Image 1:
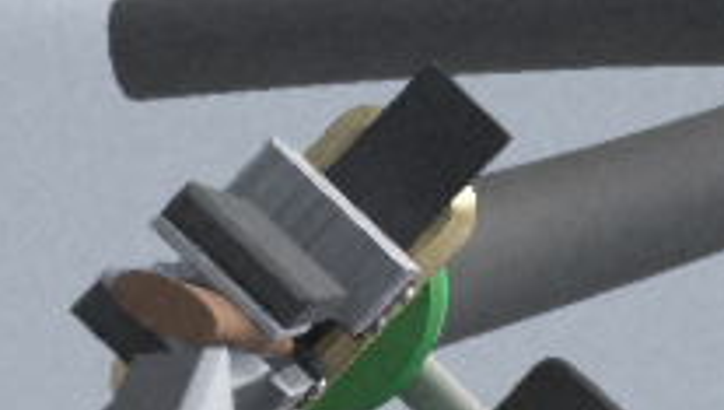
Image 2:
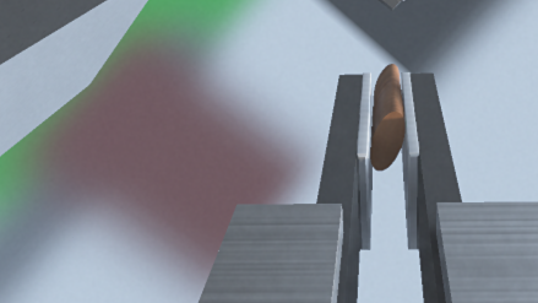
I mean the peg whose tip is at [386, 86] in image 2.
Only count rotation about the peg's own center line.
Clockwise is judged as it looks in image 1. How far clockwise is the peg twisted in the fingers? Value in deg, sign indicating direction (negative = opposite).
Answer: -18
